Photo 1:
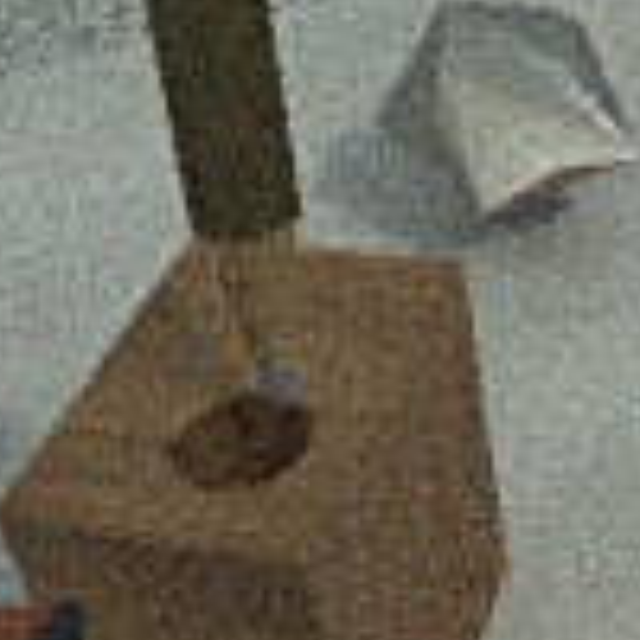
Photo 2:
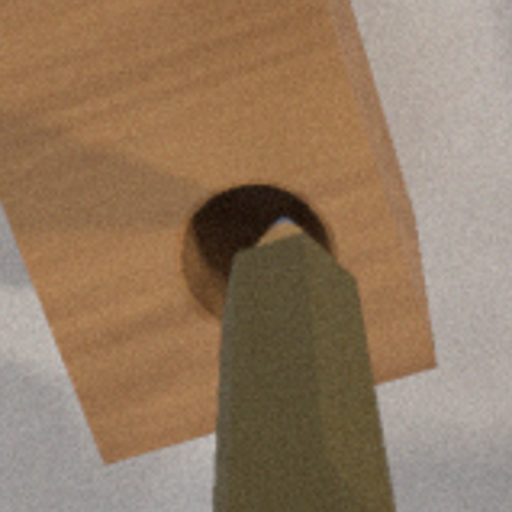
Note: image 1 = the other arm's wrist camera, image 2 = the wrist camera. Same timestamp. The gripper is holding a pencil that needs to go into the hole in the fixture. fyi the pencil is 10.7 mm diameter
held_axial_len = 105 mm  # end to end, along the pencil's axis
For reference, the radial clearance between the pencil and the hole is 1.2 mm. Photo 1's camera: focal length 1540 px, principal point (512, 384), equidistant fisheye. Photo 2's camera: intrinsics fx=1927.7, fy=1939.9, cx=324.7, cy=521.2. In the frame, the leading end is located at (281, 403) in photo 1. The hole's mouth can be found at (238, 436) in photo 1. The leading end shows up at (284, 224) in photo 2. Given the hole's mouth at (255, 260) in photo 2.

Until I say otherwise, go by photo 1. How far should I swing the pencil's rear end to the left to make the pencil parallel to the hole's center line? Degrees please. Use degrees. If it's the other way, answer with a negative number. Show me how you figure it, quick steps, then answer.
Leading end at (281, 403)
30 mm back along its center line: (227, 116)
If it were straight, that would be at (211, 118)
The difference has a component of 16.4 px to the right
At about 12.53 px/mm, that's 16.4 / 12.53 = 1.3 mm
Its rear end leans asin(1.3 / 30) = 2° that way, so its leading end points to the left
Final answer: 2
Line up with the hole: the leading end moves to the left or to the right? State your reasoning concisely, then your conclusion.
Leading end at (281, 403), hole at (238, 436)
Gap along the axis ≈ 2.1 mm
Pushed straight in, it lands at (285, 420)
Its miss has a component of 49.5 px to the right
Scale that way ≈ 10.88 px/mm
Offset = 49.5 / 10.88 = 4.5 mm
Final answer: Left
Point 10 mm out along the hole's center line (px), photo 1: (214, 351)
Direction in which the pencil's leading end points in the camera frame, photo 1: [0.05, 0.77, 0.64]
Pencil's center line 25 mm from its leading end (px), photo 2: (289, 315)
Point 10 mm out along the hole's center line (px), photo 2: (251, 298)
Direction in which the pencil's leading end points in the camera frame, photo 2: [-0.03, -0.40, 0.91]
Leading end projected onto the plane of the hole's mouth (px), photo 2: (284, 217)
